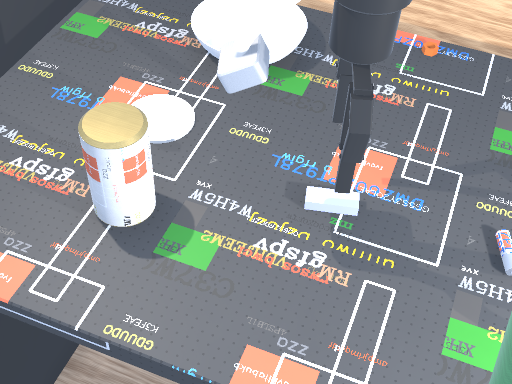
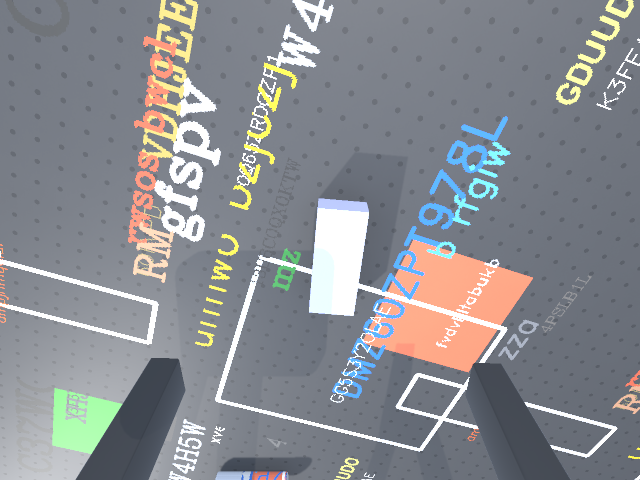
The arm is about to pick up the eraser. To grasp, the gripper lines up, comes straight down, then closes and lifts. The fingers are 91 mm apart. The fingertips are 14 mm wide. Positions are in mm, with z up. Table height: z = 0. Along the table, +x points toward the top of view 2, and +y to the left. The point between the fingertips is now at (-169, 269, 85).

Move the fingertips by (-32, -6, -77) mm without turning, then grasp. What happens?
It's held firmly, and lifts cleanly.

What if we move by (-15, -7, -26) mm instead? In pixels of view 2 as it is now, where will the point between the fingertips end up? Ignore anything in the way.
(342, 355)
